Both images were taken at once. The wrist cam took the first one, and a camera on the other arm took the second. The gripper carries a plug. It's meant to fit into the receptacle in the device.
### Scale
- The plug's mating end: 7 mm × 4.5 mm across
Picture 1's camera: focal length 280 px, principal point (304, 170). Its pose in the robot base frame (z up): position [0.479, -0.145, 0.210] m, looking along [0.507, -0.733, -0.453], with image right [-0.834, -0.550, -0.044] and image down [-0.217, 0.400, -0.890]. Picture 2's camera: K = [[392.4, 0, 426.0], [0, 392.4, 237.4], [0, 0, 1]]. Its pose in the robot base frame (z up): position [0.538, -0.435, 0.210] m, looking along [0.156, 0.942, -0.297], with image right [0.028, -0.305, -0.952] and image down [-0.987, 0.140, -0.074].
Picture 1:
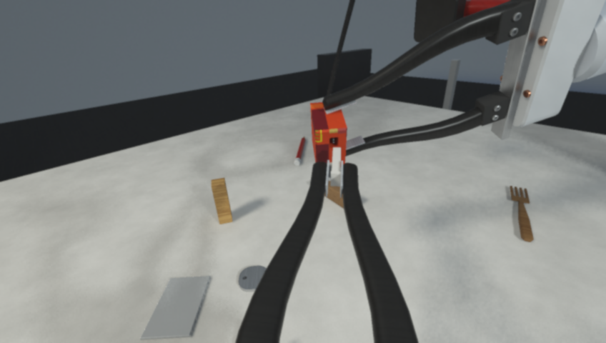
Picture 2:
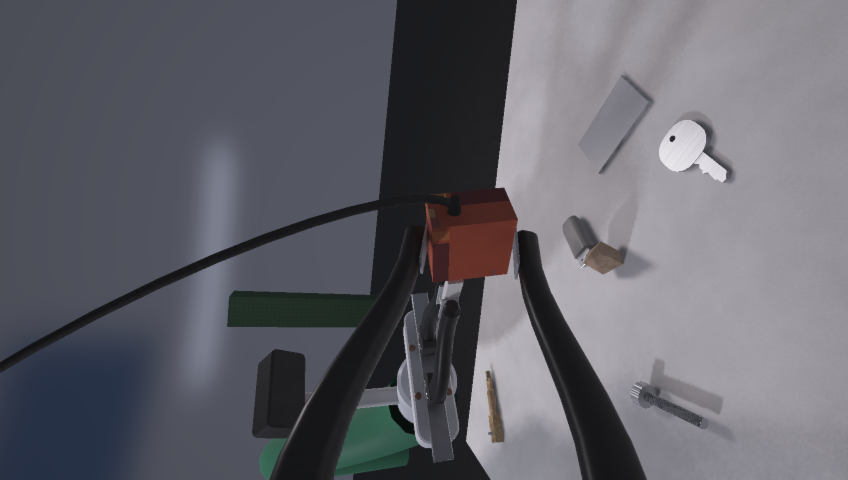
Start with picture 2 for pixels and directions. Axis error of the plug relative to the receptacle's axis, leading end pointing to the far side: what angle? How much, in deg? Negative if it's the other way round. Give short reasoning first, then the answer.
Leading end at (455, 278)
10 mm back along its center line: (452, 289)
If it were straight, that would be at (454, 292)
The difference has a component of 3.0 px to the far side
At about 1.79 px/mm, that's 3.0 / 1.79 = 1.7 mm
Its tail end leans asin(1.7 / 10) = 10° that way, so its leading end points to the near side
So: -10

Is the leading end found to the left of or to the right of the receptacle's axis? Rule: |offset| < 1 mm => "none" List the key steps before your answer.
Leading end at (455, 278), receptacle at (451, 267)
Gap along the axis ≈ 7.1 mm
Pushed straight in, it lands at (455, 268)
Its miss has a component of 3.7 px right
Scale that way ≈ 2.39 px/mm
Offset = 3.7 / 2.39 = 1.5 mm
So: right
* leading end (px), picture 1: (336, 152)
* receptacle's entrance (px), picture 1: (333, 142)
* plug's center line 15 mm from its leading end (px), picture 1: (336, 169)
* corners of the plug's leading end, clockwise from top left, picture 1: (333, 147), (341, 147), (340, 157), (332, 156)
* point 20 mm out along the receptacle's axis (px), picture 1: (339, 165)
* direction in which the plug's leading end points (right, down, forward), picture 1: [0.11, -0.64, 0.76]
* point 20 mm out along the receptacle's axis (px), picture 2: (450, 295)
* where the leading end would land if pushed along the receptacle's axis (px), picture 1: (334, 144)
